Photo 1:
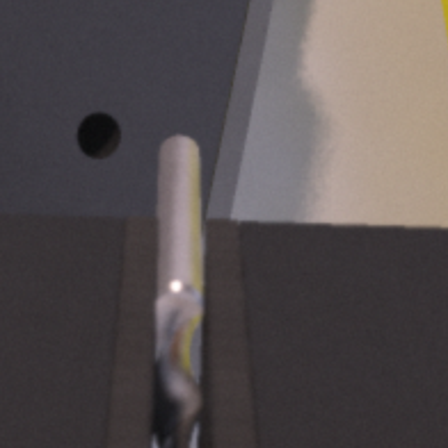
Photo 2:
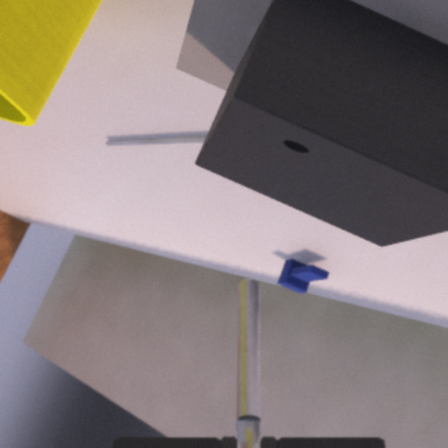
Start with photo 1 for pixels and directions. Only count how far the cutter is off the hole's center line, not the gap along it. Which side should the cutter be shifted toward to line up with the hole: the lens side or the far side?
the far side
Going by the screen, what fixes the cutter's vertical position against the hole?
Bring it higher
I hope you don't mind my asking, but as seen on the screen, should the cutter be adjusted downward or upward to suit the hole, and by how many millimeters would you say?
Upward, 1 mm
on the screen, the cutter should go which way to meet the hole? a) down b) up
b
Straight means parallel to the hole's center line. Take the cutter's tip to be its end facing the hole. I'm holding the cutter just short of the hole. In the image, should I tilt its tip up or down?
Down
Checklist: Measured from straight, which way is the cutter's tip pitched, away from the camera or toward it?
The tip is pitched 21° away from the camera.
